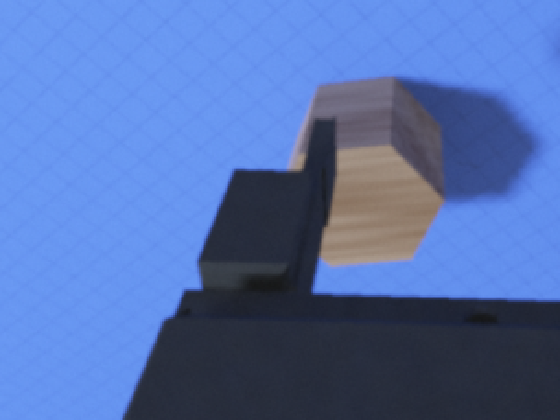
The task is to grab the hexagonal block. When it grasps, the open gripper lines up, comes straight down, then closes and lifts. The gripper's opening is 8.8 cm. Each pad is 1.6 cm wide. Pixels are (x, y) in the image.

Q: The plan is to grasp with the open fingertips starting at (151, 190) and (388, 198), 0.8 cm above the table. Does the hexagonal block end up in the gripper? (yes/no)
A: no
